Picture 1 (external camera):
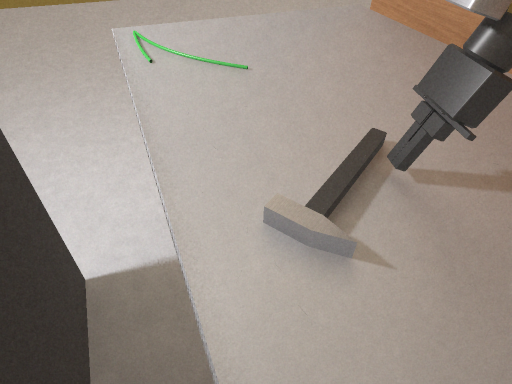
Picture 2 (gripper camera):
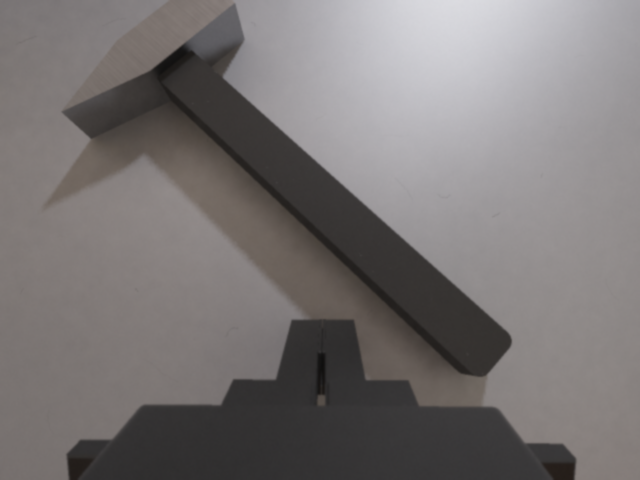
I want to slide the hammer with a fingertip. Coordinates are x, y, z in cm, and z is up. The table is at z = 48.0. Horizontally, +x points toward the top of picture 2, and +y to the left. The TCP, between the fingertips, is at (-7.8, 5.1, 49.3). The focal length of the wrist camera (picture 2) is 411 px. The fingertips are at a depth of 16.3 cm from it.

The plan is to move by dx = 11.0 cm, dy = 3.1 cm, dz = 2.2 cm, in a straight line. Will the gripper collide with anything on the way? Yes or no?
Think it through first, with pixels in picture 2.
Path of the gripper's tip: (322, 336) to (246, 63)
Height above the table: 1.3 cm to 3.5 cm
Nothing is in the way.
Answer: No

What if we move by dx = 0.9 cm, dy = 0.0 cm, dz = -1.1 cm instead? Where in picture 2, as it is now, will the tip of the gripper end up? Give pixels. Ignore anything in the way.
(323, 314)

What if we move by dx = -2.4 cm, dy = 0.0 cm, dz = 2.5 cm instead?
(322, 408)

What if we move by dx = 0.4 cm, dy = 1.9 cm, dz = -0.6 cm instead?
(277, 326)

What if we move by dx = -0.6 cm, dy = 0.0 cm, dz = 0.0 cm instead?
(322, 352)
